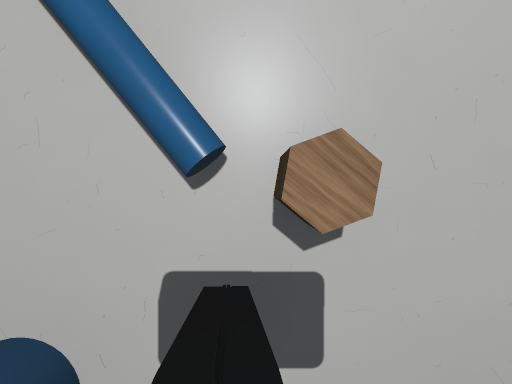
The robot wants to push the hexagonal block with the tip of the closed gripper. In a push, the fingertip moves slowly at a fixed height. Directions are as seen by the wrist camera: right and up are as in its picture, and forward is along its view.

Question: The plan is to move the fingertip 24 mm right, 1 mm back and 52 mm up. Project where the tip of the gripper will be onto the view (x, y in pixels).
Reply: [286, 166]

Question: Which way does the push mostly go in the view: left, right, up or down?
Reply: up

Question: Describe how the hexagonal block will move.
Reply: It slides, and turns clockwise by about 40° (seen from above).

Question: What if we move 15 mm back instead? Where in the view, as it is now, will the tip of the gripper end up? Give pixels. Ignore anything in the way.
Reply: [222, 312]

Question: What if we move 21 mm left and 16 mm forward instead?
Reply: [185, 282]
